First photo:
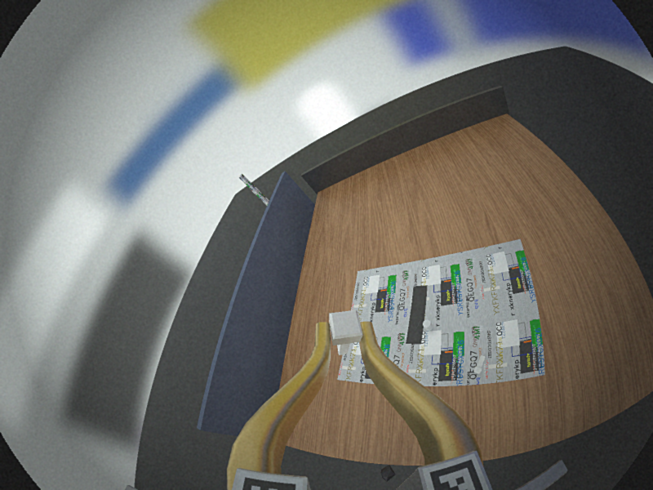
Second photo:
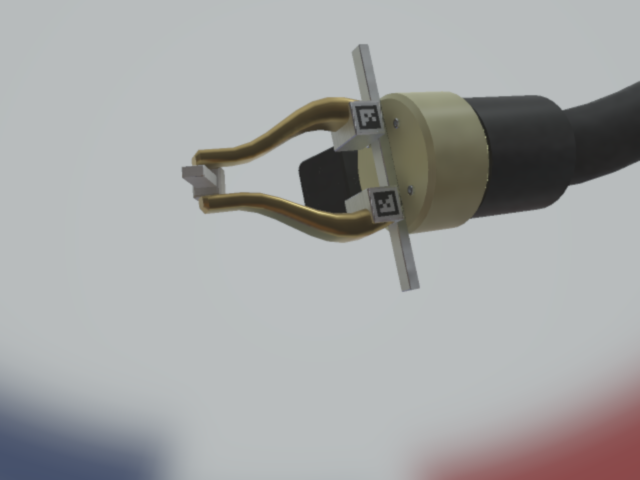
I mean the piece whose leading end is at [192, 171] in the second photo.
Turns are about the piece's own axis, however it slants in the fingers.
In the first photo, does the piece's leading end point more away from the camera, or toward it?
Away
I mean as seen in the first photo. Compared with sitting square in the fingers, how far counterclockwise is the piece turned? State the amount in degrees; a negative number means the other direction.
7
